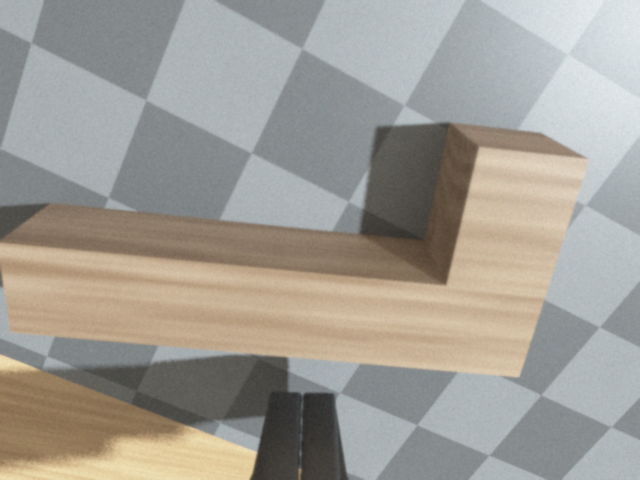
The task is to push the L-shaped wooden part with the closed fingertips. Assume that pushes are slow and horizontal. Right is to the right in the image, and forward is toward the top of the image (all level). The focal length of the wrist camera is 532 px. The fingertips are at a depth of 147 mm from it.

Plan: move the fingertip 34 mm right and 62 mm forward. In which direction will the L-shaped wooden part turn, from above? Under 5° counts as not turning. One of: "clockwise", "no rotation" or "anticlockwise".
anticlockwise
